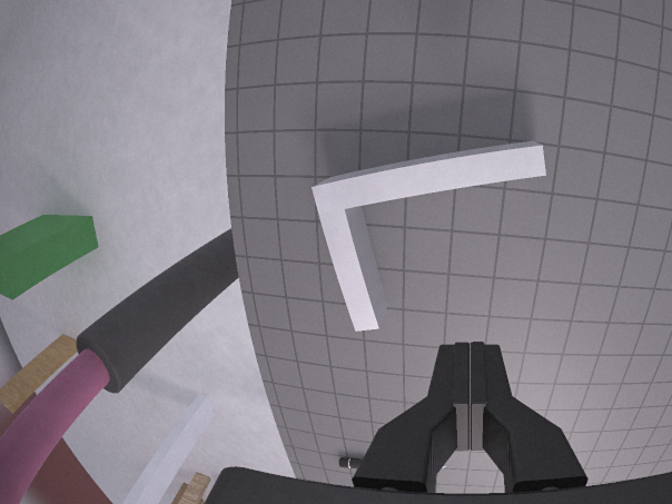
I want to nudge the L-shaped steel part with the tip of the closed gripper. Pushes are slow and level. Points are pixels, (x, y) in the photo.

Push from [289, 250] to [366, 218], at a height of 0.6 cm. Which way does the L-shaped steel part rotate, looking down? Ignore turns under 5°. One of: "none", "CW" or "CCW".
none
